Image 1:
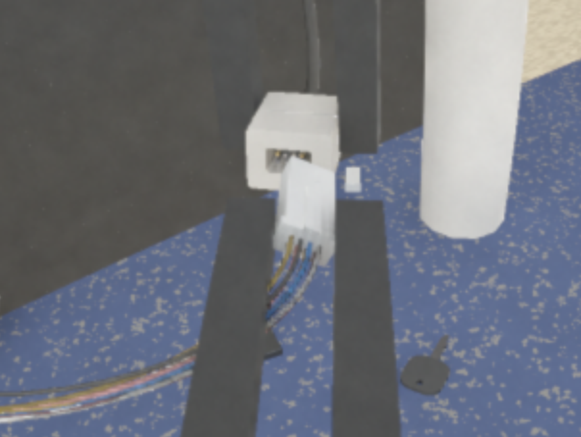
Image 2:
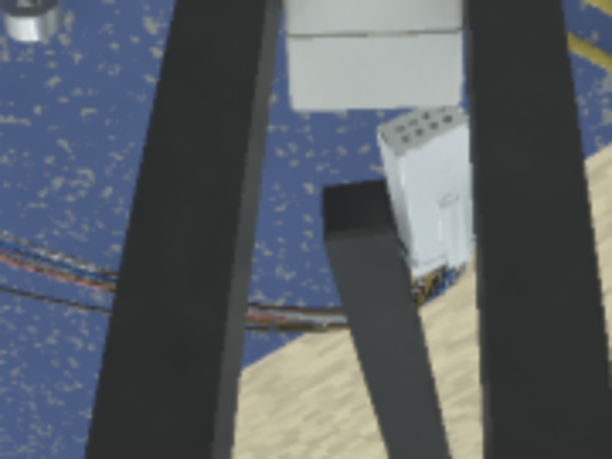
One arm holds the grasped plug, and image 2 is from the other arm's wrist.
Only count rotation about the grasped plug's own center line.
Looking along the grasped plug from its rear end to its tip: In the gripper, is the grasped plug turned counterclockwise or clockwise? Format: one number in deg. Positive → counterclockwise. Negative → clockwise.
-24
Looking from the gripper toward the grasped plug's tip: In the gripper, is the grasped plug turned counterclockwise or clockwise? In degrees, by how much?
clockwise, 24°
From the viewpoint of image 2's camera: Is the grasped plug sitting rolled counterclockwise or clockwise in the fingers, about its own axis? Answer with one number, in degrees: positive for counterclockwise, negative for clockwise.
24
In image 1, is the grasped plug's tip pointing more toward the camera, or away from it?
away
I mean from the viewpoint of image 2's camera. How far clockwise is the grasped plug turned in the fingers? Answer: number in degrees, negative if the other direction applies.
-24
